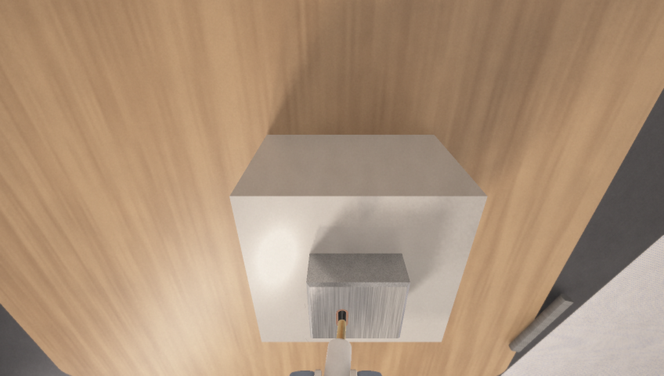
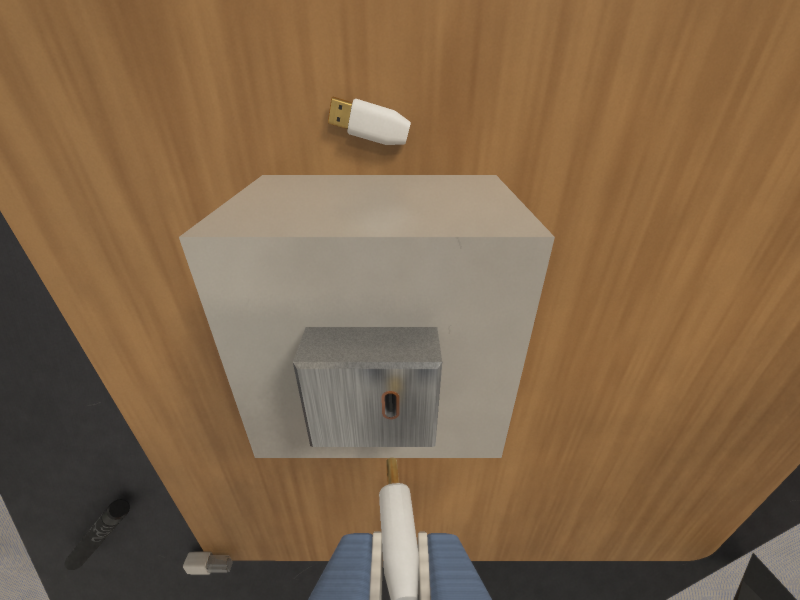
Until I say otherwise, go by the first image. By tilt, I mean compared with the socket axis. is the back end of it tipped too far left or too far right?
left
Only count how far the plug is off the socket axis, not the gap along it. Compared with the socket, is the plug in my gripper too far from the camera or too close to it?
It's too close to the camera.
